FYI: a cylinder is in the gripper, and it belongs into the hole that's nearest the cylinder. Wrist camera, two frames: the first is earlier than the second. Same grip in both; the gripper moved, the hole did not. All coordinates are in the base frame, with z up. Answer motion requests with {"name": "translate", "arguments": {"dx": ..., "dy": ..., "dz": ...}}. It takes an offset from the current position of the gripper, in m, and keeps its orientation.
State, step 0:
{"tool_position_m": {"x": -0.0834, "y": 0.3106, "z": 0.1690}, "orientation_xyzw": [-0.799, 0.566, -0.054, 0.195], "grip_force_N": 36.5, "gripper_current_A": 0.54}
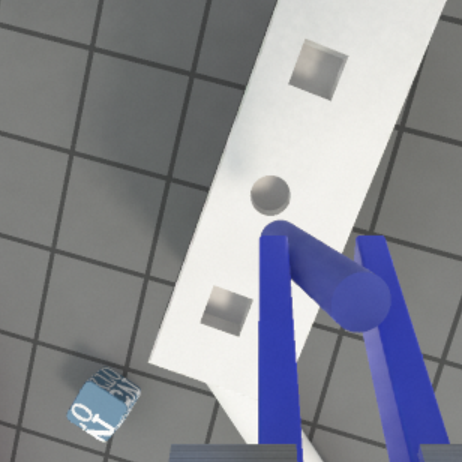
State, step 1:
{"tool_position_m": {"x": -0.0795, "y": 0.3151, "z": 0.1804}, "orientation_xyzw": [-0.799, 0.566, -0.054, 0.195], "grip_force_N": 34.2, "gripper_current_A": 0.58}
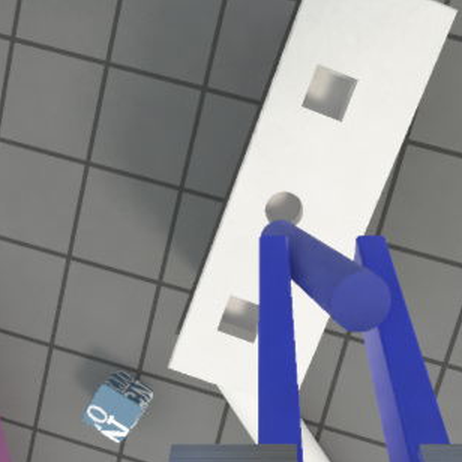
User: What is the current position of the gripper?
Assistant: {"x": -0.0795, "y": 0.3151, "z": 0.1804}
